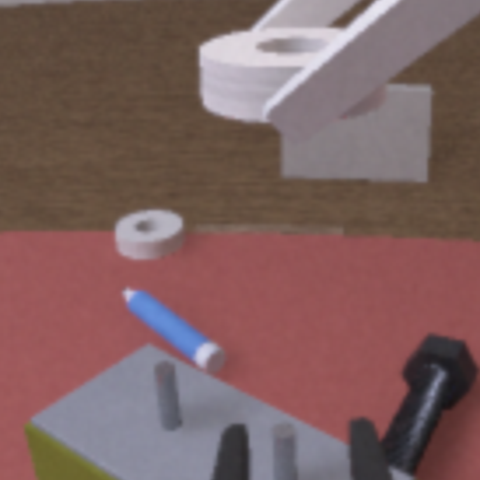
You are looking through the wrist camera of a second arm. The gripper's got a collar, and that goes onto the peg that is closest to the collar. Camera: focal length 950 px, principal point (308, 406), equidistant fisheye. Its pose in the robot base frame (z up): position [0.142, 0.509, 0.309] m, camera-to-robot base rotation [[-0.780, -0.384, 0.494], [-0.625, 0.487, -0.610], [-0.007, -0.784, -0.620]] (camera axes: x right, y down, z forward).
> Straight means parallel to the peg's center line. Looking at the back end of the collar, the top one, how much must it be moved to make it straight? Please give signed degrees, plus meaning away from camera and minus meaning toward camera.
-4.1°
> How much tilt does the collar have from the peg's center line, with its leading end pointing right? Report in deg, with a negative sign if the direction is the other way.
0.4
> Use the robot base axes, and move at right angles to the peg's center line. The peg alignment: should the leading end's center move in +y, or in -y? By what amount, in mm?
13.4 mm +y
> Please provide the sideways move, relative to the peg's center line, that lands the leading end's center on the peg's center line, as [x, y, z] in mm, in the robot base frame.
[-5.4, 13.4, 0.0]
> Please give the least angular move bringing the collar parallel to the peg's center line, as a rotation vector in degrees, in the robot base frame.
[-3, -3, 0]
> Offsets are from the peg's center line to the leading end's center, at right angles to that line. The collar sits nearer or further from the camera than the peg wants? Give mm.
Further, 13.7 mm.
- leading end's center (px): (295, 97)
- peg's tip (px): (284, 430)
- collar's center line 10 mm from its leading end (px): (294, 56)
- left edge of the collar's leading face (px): (202, 100)
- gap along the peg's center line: 89.9 mm
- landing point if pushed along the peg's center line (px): (299, 399)
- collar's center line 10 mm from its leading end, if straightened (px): (294, 57)
